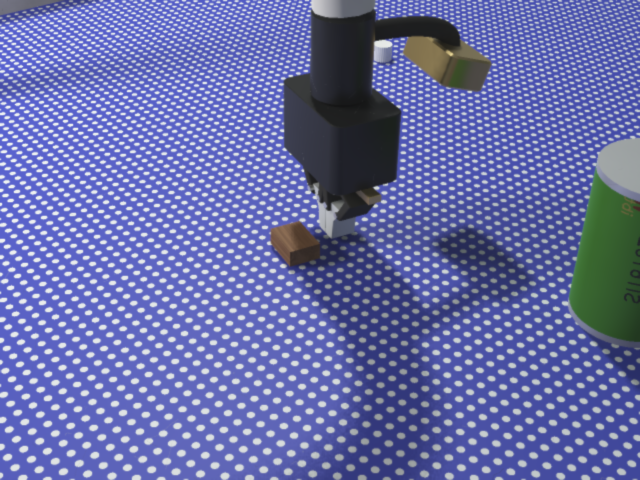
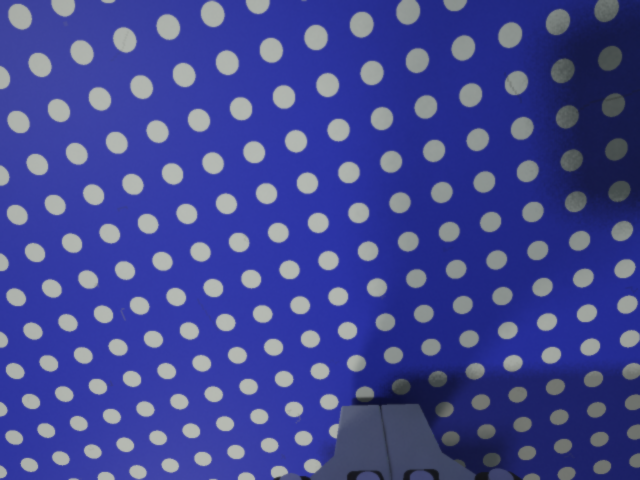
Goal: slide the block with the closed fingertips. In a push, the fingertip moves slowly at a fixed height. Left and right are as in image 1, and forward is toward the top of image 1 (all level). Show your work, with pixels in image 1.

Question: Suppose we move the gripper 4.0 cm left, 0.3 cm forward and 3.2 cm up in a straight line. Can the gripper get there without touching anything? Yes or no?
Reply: Path of the gripper's tip: (336, 228) to (282, 189)
Height above the table: 0.4 cm to 3.6 cm
Nothing is in the way.
Answer: Yes
